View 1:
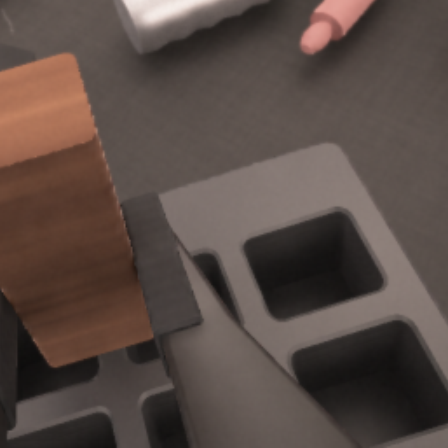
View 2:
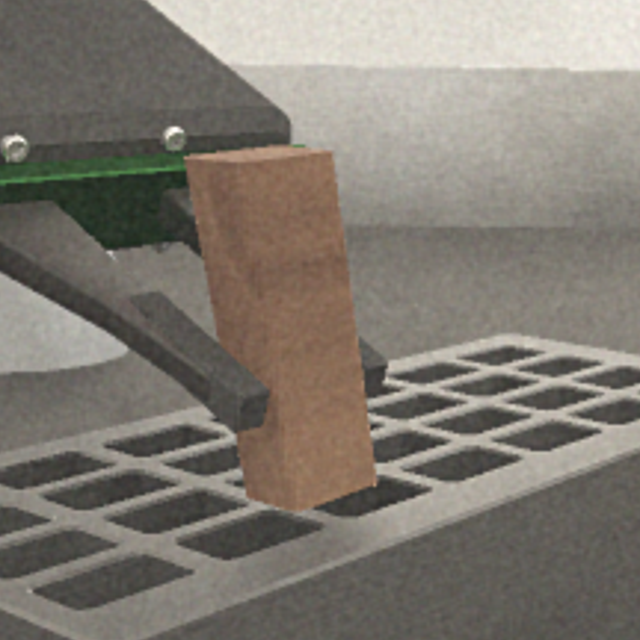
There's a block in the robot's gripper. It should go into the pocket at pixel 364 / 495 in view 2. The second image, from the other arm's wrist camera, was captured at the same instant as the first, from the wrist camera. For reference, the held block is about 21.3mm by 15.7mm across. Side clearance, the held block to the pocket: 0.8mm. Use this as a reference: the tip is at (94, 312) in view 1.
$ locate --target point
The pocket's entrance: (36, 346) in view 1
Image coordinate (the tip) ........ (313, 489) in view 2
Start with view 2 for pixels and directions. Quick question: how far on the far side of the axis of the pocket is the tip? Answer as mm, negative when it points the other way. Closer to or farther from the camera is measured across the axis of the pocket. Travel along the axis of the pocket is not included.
-9.1
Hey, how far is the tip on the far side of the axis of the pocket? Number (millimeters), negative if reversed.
-9.1
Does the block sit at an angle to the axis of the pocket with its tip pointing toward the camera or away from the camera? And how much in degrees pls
Away, 1.4 degrees
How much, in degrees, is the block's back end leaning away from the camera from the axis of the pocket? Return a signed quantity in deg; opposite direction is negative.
-1.4
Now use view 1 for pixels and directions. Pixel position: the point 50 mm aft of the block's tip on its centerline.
(31, 170)
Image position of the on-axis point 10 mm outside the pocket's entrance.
(22, 327)
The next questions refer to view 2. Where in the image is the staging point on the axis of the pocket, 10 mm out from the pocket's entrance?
(359, 449)
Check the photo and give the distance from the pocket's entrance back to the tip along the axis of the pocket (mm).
5.0 mm
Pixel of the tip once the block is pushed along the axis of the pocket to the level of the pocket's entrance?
(316, 513)
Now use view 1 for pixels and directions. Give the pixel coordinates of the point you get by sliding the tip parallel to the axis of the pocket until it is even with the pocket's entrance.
(99, 322)
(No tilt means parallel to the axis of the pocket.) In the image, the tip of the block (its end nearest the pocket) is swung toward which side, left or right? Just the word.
left
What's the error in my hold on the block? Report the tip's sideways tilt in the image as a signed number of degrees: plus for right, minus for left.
-1.8°
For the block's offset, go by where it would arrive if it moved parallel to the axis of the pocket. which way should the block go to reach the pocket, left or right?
left
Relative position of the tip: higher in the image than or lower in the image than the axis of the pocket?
Higher
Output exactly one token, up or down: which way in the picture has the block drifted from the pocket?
up
